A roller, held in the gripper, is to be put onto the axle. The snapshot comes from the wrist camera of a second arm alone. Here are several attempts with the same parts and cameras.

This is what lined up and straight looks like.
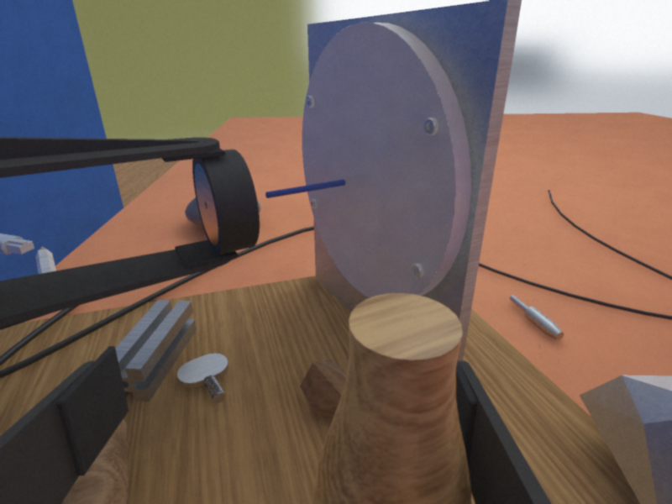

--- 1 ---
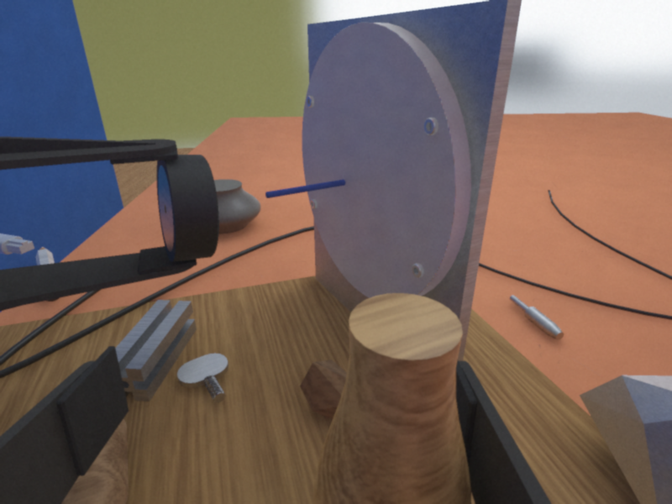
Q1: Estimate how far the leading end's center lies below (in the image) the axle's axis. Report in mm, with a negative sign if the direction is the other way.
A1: 0.7

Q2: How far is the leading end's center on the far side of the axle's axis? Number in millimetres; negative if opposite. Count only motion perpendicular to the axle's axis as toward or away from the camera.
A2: 1.1

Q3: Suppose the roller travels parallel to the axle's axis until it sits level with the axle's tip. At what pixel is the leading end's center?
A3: [265, 196]

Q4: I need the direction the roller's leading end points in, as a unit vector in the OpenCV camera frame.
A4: [0.86, -0.11, 0.50]

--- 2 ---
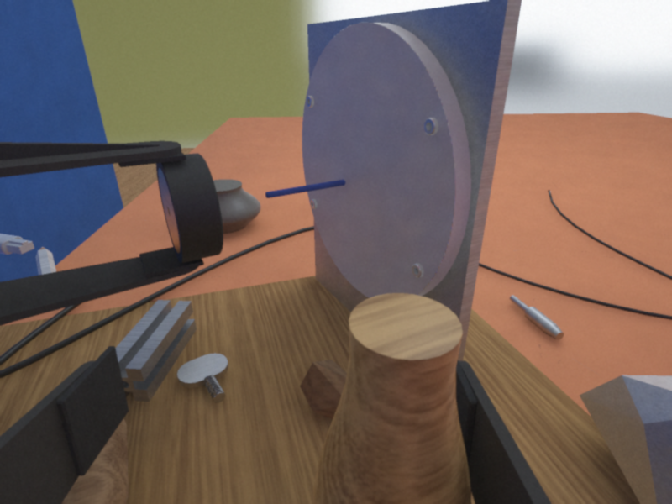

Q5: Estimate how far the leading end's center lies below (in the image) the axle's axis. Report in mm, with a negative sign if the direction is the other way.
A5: 0.1

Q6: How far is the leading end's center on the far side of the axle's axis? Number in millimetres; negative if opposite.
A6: 0.1

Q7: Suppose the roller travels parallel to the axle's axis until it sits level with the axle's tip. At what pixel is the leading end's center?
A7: [266, 195]

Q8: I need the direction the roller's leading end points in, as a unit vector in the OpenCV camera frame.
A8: [0.87, -0.22, 0.45]

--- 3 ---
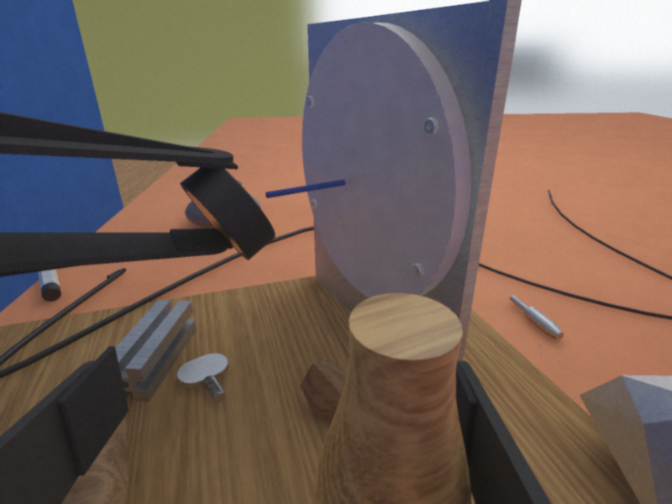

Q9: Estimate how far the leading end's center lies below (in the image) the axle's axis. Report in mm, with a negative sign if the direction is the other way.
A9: 0.4

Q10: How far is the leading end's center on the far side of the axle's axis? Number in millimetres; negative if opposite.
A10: 1.0

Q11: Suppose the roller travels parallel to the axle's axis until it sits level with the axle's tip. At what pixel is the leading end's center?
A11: [265, 196]

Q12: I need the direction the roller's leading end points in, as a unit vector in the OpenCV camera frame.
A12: [0.71, -0.66, 0.24]
